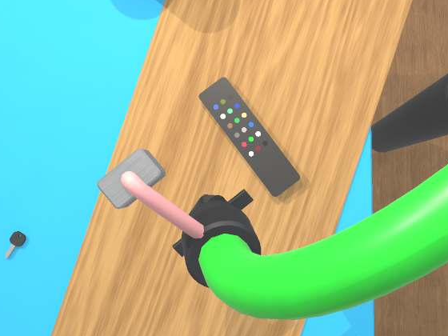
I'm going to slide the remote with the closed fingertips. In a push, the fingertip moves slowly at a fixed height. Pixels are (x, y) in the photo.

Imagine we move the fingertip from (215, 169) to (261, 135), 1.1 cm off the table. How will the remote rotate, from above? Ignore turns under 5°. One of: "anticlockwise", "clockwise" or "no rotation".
anticlockwise
